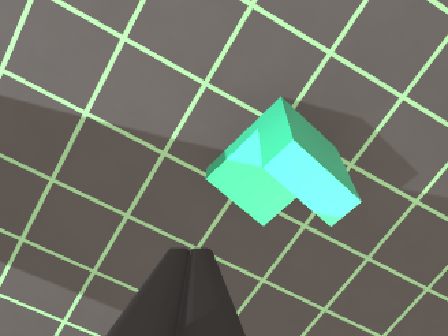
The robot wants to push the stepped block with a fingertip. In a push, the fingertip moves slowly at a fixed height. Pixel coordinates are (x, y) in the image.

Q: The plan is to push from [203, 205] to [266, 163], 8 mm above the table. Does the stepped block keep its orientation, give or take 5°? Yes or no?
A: Yes

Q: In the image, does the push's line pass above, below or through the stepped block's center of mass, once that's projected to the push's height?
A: Through it
